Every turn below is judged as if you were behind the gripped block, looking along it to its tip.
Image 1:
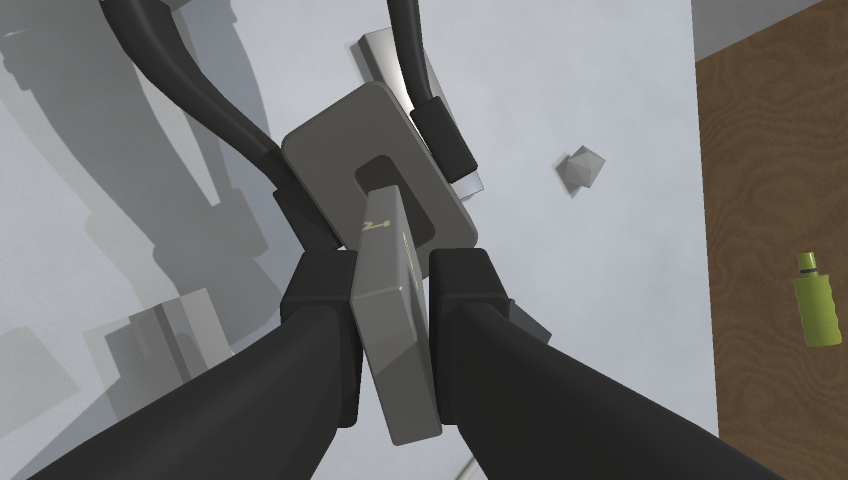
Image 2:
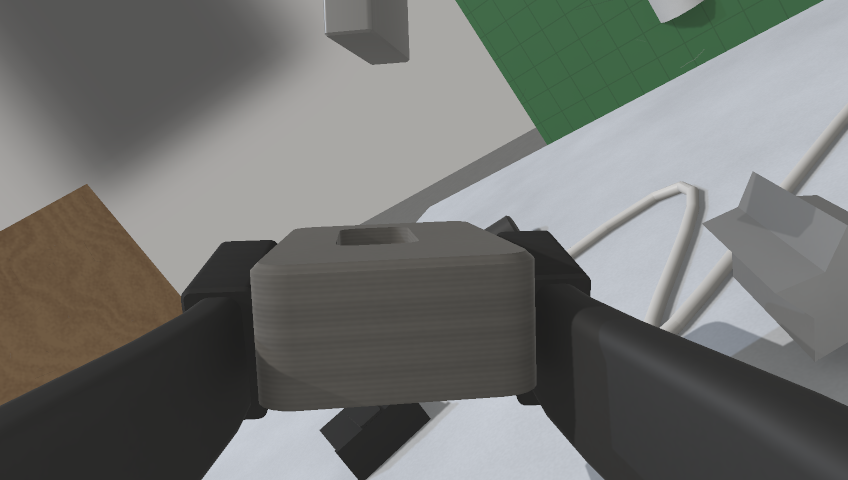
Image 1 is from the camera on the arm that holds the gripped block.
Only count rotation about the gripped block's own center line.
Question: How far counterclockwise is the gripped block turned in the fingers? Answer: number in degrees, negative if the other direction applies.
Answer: 14
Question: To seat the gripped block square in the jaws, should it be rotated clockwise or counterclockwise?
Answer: clockwise
